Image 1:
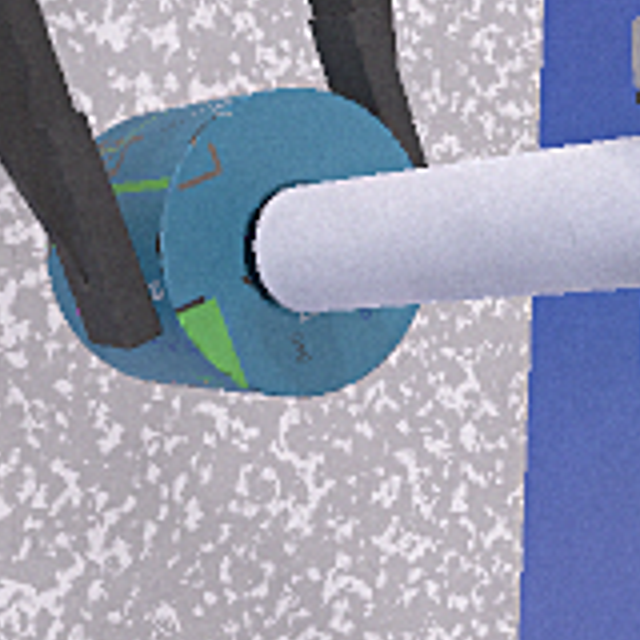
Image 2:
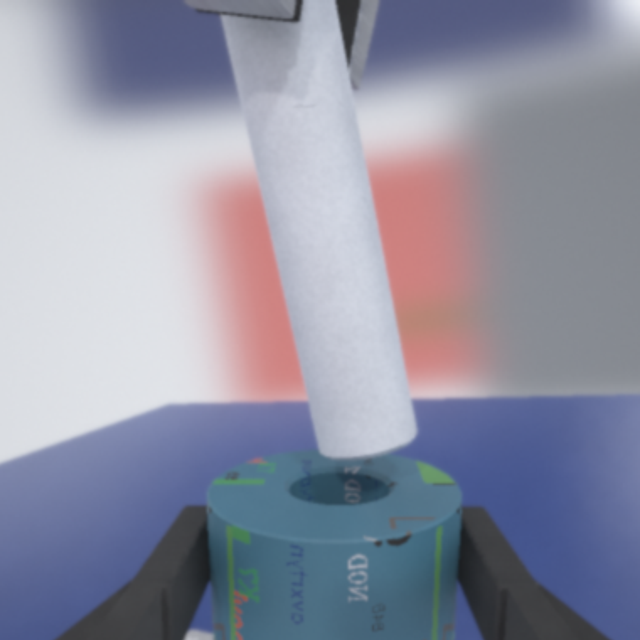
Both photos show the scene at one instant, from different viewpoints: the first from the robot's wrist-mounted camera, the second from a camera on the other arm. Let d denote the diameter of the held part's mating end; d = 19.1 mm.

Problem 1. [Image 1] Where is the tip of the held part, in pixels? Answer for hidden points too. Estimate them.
(298, 250)
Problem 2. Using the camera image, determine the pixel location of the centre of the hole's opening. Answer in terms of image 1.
(302, 249)
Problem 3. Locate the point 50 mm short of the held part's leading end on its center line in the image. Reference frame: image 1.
(557, 220)
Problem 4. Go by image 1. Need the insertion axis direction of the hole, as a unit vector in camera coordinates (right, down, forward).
[-0.64, 0.04, 0.77]
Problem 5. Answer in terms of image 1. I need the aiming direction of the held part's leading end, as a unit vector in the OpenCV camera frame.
[-0.78, 0.09, 0.62]
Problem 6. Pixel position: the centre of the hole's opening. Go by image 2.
(339, 484)
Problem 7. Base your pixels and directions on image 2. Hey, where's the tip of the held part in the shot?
(368, 444)
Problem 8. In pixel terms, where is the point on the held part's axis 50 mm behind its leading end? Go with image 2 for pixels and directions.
(312, 176)
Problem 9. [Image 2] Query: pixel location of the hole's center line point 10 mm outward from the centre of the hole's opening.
(339, 435)
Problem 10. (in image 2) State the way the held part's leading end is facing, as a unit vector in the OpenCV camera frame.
[0.21, 0.96, 0.20]
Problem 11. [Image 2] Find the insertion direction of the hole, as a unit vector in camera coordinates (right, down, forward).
[0.00, 0.97, 0.23]
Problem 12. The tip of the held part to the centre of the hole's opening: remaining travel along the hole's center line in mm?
9 mm
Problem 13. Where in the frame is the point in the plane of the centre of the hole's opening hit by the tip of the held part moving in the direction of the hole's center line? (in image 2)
(368, 488)
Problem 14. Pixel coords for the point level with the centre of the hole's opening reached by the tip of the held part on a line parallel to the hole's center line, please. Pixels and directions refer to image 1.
(269, 250)
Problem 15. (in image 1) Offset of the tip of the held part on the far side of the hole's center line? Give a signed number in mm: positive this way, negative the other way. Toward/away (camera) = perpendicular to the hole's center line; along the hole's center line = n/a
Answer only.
-6
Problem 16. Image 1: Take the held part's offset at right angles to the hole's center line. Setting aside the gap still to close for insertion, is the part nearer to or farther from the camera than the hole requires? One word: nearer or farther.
nearer
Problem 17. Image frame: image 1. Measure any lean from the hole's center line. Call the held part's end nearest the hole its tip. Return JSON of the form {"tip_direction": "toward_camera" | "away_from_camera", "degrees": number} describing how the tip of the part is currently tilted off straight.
{"tip_direction": "toward_camera", "degrees": 12}
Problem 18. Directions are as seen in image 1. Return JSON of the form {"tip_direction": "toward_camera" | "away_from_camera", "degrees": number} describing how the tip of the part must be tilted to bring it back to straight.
{"tip_direction": "away_from_camera", "degrees": 12}
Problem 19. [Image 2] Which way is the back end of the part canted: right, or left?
It's canted left.
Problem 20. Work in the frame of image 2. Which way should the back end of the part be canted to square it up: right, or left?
It should be canted right.
